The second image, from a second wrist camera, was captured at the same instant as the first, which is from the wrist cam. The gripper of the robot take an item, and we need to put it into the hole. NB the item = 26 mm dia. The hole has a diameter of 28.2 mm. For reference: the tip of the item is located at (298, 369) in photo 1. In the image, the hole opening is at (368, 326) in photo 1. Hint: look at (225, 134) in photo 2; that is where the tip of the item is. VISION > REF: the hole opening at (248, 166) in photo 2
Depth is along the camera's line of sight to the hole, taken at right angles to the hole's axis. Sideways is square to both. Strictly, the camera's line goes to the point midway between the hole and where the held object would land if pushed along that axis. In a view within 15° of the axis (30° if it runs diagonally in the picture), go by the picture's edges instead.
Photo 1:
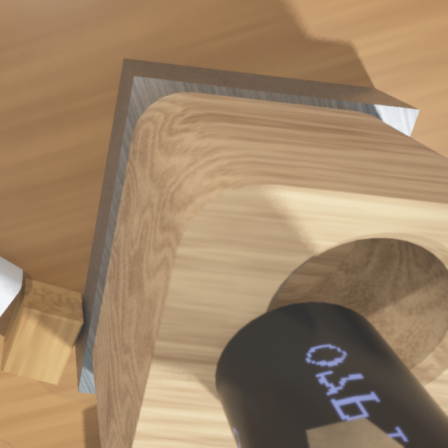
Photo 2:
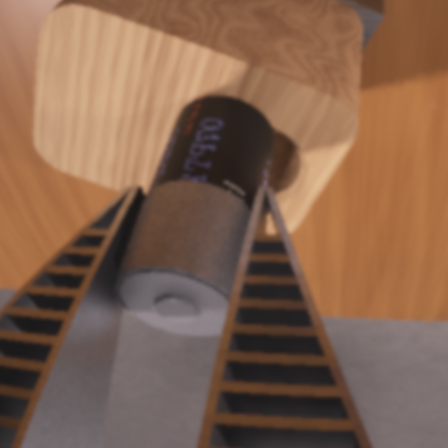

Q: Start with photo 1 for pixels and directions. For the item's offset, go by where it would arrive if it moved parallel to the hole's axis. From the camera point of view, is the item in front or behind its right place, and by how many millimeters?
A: Behind, 0.9 mm
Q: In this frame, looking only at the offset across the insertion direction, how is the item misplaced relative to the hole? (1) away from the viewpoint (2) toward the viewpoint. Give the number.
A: 1
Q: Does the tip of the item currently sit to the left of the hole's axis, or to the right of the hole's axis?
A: Left
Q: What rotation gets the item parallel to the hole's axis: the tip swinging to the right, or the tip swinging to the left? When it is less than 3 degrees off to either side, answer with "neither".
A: neither
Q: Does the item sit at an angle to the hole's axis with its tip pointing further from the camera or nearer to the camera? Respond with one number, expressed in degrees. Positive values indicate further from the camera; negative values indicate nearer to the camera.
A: -1
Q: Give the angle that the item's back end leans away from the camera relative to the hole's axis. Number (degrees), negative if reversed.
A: 1
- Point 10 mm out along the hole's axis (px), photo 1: (407, 374)
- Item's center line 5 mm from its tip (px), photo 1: (312, 394)
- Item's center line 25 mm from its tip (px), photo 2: (202, 209)
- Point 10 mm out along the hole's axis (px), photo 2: (241, 194)
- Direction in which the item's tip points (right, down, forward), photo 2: [0.04, -0.78, 0.63]
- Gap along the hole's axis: 0.3 mm
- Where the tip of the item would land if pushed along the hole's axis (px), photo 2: (225, 133)
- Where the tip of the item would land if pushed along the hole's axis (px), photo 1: (297, 368)
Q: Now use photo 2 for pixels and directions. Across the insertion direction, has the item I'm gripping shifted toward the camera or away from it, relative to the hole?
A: It has shifted toward the camera.
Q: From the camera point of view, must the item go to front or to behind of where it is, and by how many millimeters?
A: To behind, 9.5 mm
